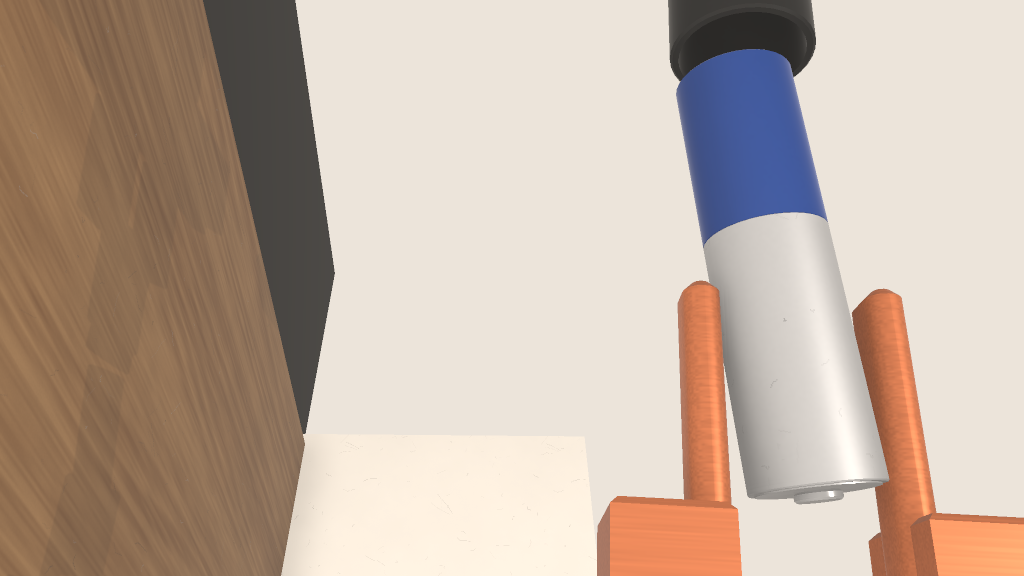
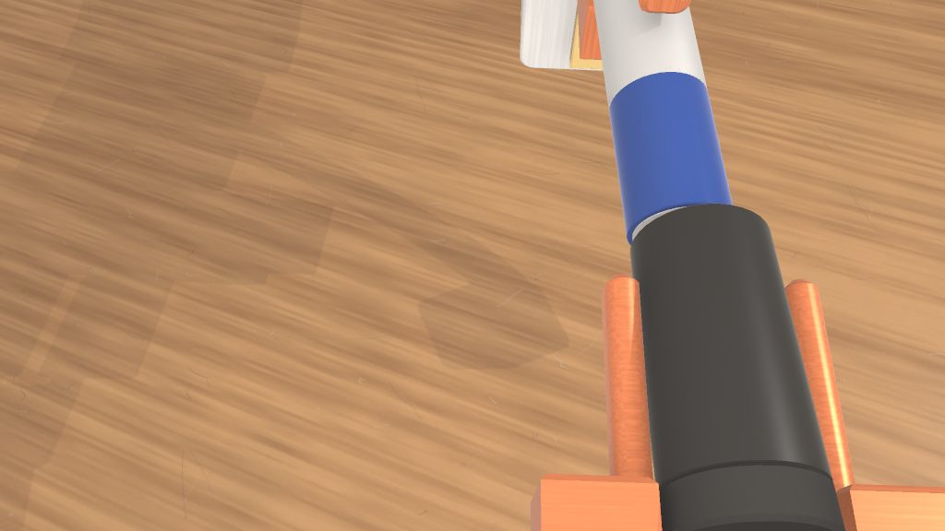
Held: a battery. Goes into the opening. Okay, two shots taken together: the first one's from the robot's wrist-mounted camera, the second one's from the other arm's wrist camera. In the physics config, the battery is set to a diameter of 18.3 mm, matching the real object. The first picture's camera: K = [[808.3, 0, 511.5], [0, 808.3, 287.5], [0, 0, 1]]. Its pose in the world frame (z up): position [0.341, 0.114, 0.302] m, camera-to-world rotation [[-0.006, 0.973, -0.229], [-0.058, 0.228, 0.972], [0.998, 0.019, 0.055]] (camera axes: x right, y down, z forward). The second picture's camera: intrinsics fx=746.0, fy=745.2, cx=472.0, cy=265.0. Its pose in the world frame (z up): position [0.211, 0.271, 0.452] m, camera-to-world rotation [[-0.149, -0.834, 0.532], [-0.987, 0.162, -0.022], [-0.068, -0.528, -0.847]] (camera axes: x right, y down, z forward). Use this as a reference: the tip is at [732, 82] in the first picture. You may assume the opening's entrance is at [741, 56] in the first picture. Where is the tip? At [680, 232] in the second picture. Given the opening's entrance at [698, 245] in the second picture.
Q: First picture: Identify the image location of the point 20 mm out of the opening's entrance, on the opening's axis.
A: [749, 161]
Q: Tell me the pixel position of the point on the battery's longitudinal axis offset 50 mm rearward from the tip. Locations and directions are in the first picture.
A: [794, 382]
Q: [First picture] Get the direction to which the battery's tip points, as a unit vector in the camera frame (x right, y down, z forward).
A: [-0.08, -0.93, 0.35]
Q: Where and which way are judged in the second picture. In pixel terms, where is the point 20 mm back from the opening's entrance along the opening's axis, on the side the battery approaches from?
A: [683, 158]
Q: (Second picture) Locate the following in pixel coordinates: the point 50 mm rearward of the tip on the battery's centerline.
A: [642, 18]
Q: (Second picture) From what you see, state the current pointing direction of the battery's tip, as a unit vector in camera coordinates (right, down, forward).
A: [0.03, 0.89, -0.46]
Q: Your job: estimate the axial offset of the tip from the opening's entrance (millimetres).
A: 4 mm
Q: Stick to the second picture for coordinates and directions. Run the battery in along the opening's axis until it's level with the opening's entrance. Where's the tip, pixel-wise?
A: [683, 249]
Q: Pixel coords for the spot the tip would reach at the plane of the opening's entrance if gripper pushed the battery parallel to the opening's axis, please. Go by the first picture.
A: [731, 64]
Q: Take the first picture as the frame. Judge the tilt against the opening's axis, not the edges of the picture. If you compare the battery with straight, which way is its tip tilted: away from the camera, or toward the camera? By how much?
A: Toward the camera, 5 degrees
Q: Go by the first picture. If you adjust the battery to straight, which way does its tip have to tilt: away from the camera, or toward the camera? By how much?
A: Away from the camera, 5 degrees
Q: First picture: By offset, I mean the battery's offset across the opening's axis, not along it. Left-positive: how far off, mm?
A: 2 mm
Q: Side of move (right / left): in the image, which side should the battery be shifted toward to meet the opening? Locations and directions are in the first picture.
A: Right
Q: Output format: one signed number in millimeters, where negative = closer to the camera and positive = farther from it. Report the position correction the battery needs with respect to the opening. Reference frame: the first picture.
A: -2
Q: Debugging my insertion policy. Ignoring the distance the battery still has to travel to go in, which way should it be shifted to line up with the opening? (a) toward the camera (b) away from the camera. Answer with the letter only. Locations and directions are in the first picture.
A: a
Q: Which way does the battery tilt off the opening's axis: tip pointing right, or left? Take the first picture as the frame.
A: left
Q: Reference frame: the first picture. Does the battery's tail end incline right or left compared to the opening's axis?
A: right
